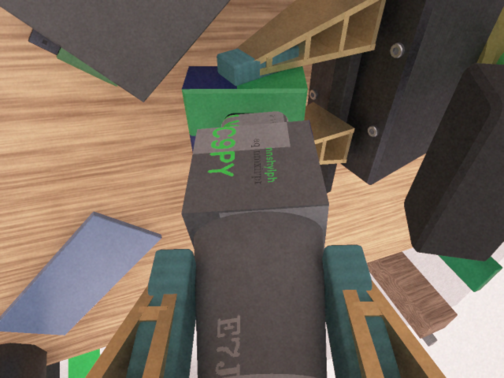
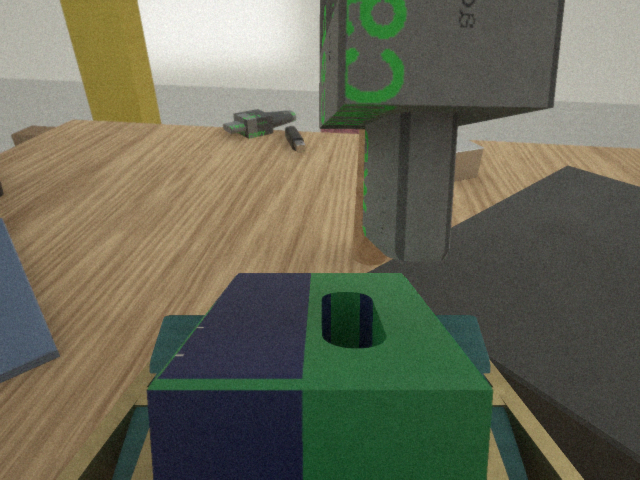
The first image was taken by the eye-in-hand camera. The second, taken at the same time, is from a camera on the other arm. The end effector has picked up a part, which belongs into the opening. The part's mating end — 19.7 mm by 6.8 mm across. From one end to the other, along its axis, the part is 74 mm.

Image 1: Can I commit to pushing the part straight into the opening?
Not yet. Turn the part 5° clockwise, as seen from its tail end. Move the part 5.9 mm away from the camera. Then slide it straight in.
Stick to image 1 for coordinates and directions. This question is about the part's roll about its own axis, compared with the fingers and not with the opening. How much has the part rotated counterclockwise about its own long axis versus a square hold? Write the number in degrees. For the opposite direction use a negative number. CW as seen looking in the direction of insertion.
3
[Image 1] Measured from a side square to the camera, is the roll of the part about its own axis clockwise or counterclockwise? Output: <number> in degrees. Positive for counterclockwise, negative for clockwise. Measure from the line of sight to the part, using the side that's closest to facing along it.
3
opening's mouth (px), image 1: (254, 122)
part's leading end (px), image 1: (254, 122)
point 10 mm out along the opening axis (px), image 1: (254, 140)
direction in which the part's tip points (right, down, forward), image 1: [-0.01, -0.70, 0.71]
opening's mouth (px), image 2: (350, 314)
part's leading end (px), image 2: (399, 243)
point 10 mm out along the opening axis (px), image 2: (351, 236)
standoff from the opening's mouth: 9.1 mm
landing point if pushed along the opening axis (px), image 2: (397, 315)
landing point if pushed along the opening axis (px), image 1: (254, 106)
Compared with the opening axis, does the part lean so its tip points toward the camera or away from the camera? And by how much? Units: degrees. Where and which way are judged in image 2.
away, 1°
